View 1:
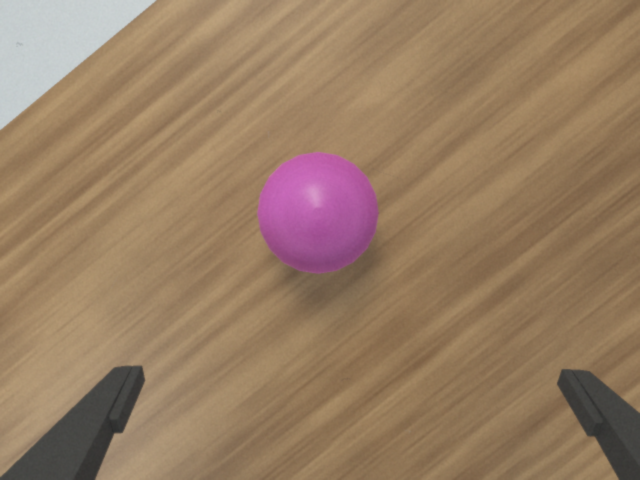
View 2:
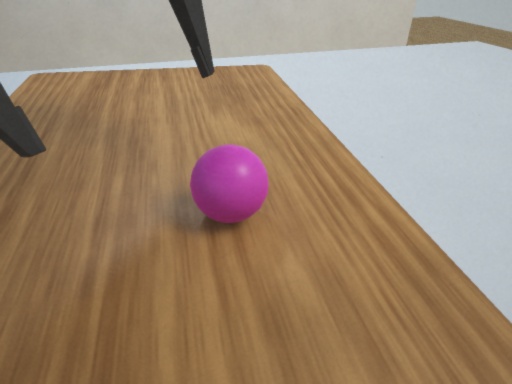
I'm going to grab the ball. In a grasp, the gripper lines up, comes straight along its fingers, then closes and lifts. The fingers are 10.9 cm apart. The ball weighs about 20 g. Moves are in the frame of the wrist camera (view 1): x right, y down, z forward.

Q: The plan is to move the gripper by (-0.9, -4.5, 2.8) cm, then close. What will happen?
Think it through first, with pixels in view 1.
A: Open fingertips: (148, 207) and (487, 211)
Their height above the table: 2.6 cm
Way in: clear.
The fingers overlap it by 1.5 cm from their tips.
Width at the pads: 3.8 cm
Once gripped, the pads press on it about 10° from head-on.
Weight: about 20 g
Center of mass: (318, 213)
The pads can hold that.
Answer: It's held firmly, and lifts cleanly.

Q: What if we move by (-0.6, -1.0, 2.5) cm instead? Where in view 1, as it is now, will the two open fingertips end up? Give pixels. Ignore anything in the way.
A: (152, 317) and (498, 321)

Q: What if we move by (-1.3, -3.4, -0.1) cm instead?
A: (94, 242) and (512, 247)

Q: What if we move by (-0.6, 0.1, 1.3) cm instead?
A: (140, 363) and (516, 366)

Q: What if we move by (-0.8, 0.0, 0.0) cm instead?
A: (115, 372) and (529, 375)

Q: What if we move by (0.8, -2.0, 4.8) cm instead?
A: (214, 281) and (515, 284)
